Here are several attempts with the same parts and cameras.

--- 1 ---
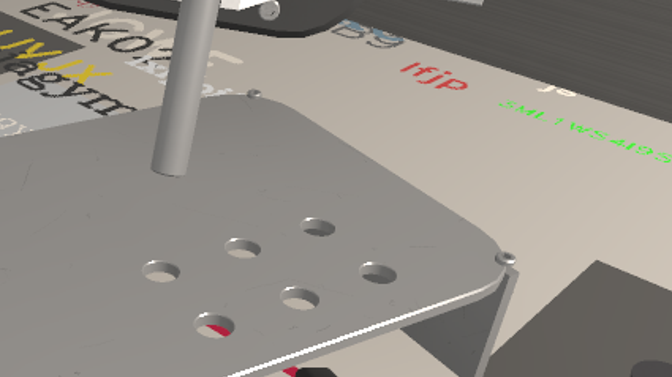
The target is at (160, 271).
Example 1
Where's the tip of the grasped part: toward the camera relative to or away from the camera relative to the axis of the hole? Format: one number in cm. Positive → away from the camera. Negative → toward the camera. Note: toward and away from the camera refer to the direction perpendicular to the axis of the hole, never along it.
0.13
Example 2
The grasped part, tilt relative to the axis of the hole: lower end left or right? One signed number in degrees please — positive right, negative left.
-7
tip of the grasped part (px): (167, 172)
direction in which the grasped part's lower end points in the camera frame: [-0.17, 0.91, 0.37]

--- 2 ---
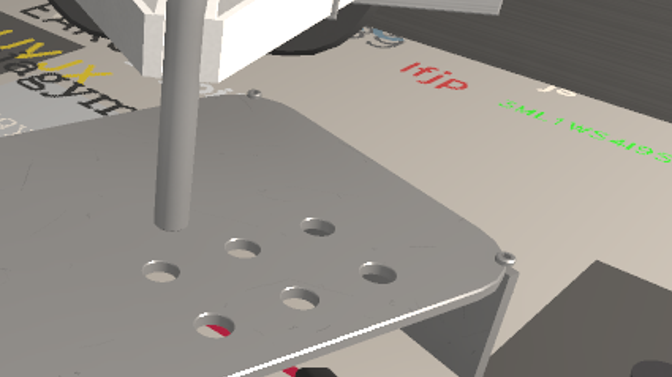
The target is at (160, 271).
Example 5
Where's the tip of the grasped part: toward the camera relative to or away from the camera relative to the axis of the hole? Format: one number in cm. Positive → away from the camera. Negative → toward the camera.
0.06
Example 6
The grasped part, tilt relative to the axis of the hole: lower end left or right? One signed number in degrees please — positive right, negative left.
0
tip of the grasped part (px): (170, 223)
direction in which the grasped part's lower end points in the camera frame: [-0.04, 0.79, 0.61]

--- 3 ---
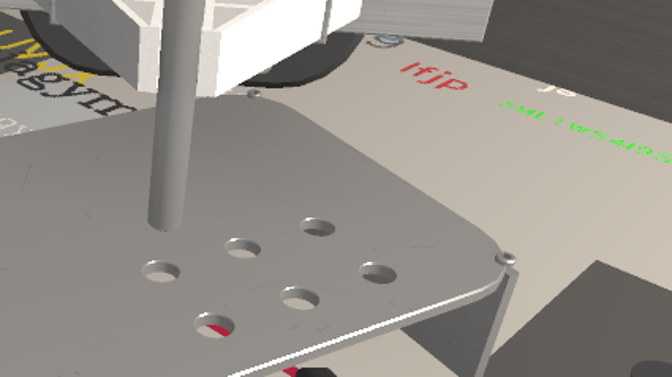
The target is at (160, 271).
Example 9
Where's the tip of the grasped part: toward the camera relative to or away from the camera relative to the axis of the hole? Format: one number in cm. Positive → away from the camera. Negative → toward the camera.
0.14
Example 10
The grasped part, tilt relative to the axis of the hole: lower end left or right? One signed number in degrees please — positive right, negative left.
-1
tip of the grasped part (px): (164, 221)
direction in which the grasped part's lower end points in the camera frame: [-0.05, 0.71, 0.70]

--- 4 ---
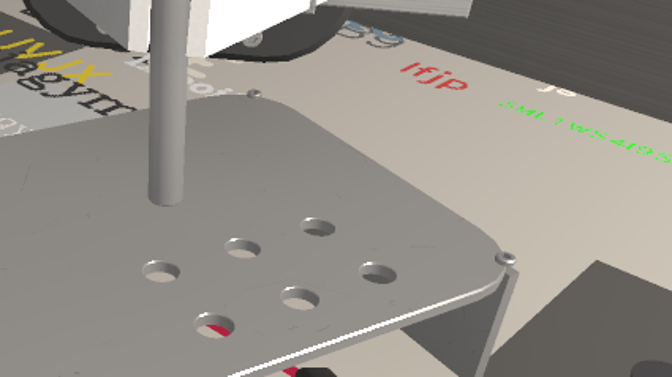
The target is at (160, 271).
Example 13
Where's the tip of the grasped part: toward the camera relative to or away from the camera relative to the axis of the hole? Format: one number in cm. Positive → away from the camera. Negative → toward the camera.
0.41
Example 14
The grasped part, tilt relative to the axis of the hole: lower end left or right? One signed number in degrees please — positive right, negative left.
2
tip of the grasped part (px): (165, 198)
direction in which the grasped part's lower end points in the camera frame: [0.00, 0.79, 0.62]

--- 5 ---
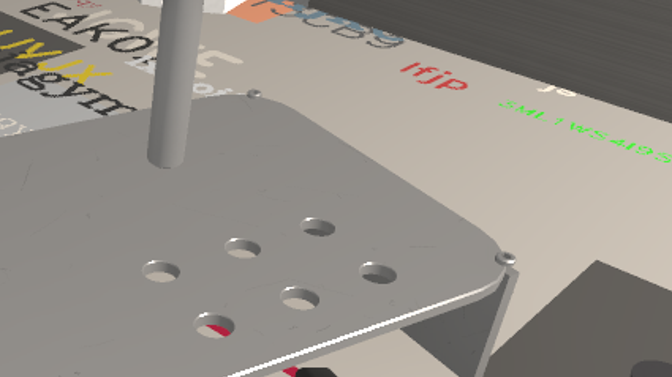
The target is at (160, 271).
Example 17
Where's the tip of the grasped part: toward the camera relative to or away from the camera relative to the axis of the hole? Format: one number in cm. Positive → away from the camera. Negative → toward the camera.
-0.24
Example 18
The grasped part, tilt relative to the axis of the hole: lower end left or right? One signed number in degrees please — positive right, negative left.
-3
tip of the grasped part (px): (164, 158)
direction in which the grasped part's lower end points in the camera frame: [-0.07, 0.70, 0.71]

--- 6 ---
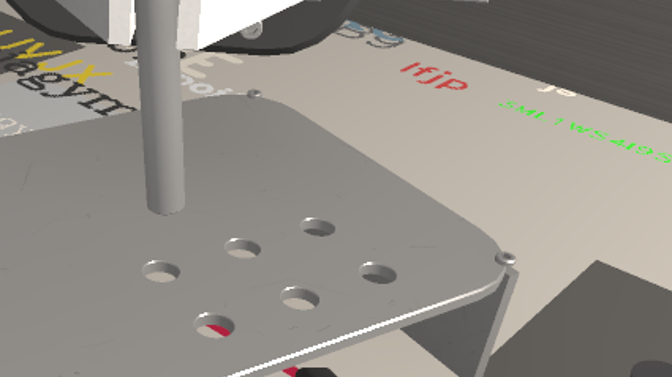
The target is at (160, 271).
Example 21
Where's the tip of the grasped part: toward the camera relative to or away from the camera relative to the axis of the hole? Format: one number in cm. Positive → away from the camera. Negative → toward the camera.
-1.14
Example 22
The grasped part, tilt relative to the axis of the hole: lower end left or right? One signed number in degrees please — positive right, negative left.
6
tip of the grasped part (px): (165, 206)
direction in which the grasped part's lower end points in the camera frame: [0.06, 0.78, 0.63]

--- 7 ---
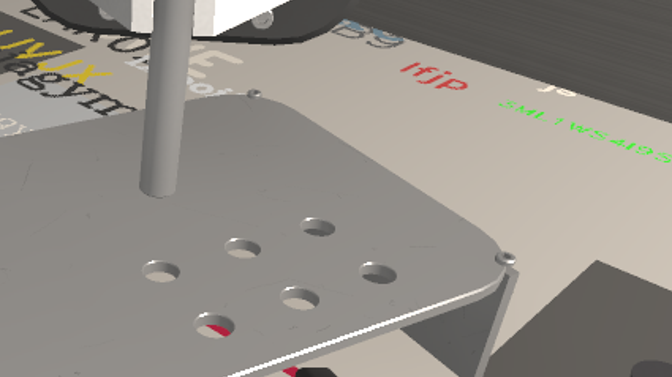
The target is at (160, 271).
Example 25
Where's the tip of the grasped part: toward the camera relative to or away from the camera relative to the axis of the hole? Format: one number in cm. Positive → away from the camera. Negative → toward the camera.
-0.33
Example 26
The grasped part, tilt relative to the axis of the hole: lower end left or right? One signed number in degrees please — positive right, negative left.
-2
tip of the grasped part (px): (157, 189)
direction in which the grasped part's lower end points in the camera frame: [-0.07, 0.79, 0.61]

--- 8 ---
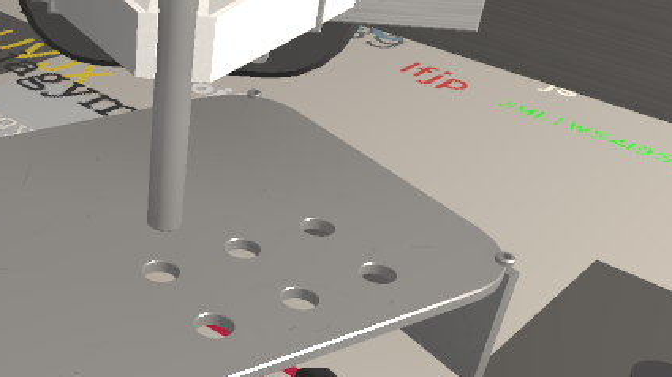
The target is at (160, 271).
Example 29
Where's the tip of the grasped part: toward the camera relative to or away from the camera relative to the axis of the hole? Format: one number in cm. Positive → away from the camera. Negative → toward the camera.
0.00
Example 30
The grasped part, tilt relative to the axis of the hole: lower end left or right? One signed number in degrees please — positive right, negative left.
0
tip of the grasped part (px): (164, 223)
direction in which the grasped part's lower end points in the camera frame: [-0.04, 0.79, 0.61]
